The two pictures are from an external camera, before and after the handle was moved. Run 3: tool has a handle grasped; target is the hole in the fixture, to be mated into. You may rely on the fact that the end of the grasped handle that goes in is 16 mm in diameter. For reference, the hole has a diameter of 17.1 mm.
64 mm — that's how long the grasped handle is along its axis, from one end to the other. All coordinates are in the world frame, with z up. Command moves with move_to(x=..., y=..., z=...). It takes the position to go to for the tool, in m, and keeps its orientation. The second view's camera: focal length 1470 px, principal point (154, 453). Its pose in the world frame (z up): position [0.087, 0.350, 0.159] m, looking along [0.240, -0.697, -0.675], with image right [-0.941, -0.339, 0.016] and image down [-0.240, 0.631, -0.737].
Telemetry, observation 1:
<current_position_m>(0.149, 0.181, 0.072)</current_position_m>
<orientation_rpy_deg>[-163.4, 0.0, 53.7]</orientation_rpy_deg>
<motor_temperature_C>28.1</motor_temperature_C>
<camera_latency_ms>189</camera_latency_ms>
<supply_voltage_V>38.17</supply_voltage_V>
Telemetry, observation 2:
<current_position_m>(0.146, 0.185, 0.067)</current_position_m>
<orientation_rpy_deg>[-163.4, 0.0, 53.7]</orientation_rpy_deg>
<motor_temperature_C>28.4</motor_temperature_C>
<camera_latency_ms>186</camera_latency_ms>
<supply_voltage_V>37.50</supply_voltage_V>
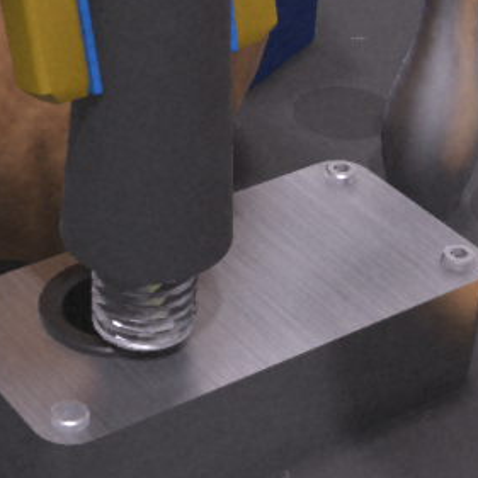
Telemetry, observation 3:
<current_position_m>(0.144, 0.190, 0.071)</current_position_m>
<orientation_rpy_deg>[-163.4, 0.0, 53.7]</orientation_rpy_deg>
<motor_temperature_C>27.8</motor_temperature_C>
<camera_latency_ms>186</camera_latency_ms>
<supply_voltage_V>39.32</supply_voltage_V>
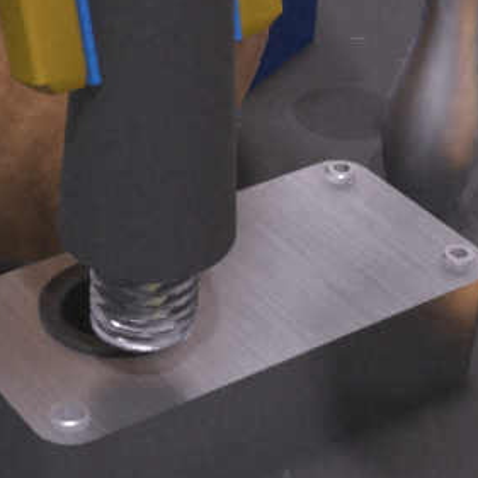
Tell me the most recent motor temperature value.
27.8 C
